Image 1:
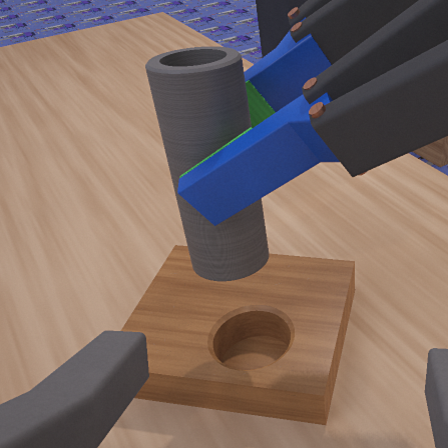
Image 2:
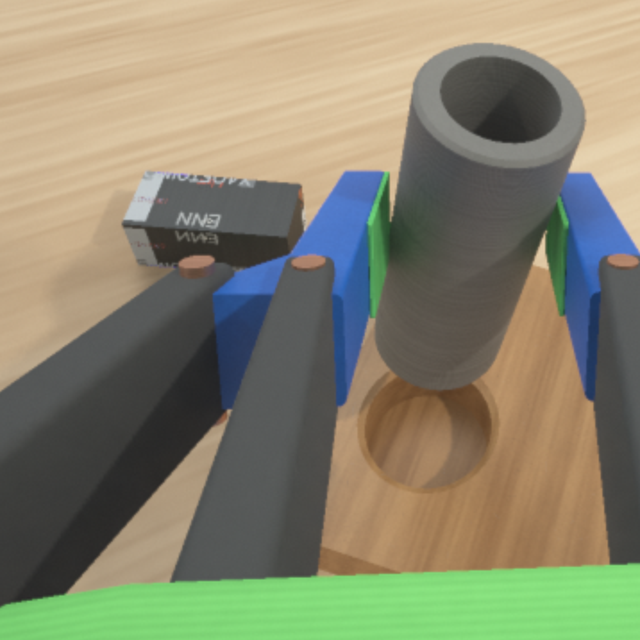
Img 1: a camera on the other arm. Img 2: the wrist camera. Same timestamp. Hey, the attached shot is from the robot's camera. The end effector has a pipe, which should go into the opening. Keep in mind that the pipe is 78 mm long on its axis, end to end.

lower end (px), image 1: (230, 258)
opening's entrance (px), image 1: (251, 335)
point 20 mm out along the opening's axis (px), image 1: (245, 304)
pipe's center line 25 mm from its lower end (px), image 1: (220, 203)
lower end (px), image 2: (438, 331)
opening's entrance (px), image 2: (429, 421)
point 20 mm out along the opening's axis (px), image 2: (431, 388)
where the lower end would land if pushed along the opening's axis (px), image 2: (433, 414)
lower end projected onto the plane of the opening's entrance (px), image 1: (246, 334)

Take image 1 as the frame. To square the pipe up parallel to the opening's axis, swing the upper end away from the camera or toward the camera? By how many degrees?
6° toward

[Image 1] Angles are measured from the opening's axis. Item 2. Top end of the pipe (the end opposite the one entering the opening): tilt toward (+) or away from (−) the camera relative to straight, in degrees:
-6°

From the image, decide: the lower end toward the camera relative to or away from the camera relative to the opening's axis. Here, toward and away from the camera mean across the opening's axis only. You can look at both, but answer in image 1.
away

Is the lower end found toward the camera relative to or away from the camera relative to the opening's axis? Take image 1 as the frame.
away
